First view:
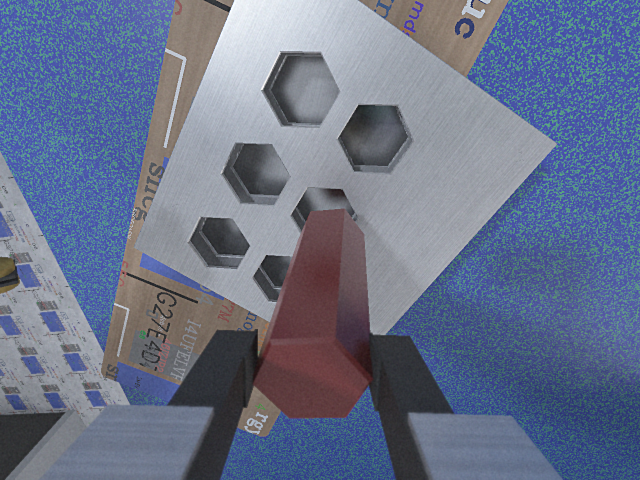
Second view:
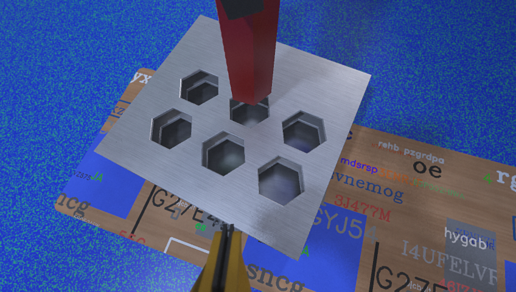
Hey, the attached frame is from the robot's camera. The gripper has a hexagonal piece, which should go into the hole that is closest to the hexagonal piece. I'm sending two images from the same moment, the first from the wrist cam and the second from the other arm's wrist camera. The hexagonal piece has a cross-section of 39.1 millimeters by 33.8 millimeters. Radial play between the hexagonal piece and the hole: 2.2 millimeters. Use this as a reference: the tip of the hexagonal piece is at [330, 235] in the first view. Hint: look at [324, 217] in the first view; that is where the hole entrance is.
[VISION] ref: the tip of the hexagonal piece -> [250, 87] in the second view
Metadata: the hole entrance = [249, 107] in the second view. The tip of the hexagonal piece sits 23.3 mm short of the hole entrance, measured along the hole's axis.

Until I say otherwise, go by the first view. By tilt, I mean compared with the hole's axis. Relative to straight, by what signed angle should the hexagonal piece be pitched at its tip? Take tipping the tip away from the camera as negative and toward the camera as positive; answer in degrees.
-2°
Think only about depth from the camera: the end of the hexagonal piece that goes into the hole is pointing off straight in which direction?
Toward the camera
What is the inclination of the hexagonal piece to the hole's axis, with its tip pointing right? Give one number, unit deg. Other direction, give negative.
-1
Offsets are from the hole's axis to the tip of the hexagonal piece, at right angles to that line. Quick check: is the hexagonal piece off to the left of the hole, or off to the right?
It's off to the right.
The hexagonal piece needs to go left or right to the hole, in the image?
Left
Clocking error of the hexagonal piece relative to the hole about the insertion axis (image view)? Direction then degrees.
CCW 8 deg
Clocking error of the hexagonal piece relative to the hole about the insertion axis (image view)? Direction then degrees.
CCW 8 deg
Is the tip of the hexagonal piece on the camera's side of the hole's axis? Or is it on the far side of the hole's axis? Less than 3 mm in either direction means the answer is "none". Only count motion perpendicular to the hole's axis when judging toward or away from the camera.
none
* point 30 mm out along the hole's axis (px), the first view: [319, 235]
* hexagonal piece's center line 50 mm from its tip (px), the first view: [324, 281]
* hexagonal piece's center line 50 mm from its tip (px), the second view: [248, 44]
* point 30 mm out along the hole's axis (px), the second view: [246, 89]
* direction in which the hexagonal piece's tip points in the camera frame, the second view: [0.00, 0.37, 0.93]
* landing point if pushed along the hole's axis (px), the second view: [251, 101]
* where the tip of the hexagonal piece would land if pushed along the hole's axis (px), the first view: [333, 222]
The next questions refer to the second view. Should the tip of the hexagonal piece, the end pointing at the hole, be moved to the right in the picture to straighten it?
Yes
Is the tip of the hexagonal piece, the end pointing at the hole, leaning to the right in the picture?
No
